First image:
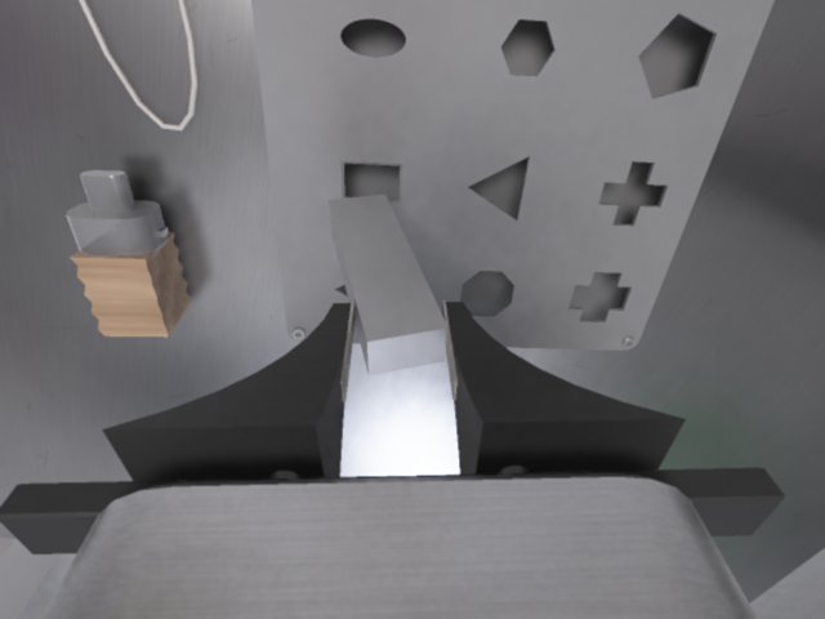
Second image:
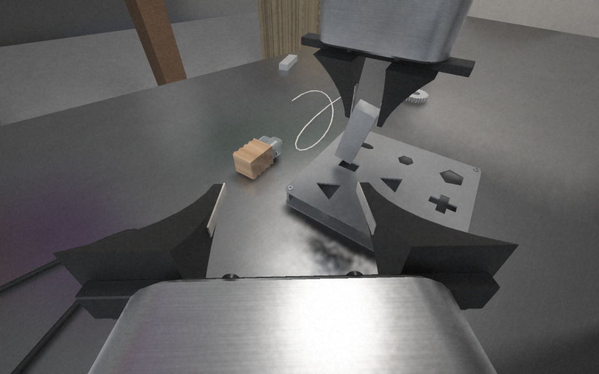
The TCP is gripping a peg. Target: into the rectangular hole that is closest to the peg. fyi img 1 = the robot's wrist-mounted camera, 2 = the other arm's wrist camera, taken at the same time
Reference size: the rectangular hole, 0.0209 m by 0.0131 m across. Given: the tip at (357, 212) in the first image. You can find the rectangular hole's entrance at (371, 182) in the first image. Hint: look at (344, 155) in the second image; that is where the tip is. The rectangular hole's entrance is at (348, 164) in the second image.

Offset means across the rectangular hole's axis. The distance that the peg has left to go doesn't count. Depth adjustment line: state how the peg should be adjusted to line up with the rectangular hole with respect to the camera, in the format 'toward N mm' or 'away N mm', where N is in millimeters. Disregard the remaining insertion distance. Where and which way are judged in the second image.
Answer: away 4.9 mm
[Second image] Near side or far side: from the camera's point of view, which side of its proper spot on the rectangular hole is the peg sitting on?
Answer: Near side
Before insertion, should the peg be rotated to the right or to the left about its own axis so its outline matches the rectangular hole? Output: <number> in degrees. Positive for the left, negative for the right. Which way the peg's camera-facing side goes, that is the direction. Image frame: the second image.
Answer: 2.9
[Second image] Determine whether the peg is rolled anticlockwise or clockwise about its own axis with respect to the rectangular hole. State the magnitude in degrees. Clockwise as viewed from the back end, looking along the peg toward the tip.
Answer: 2.9° anticlockwise
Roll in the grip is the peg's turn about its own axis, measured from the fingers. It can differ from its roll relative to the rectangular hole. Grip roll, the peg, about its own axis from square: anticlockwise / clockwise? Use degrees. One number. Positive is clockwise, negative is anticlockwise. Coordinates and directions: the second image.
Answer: 1.3
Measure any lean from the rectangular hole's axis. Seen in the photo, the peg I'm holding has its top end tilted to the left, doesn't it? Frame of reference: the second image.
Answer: No
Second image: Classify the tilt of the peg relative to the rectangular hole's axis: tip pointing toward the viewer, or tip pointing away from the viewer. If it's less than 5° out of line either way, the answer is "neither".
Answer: Away
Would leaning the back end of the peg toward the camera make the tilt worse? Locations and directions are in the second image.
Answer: Yes
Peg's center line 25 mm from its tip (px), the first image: (372, 252)
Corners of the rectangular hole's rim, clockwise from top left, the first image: (343, 163), (400, 166), (398, 200), (344, 198)
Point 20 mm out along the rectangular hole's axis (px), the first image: (369, 199)
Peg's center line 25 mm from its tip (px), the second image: (352, 141)
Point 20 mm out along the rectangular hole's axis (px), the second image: (351, 150)
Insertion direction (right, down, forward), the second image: [-0.02, 0.71, 0.71]
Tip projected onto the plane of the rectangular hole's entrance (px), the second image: (342, 166)
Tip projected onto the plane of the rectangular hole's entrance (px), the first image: (360, 199)
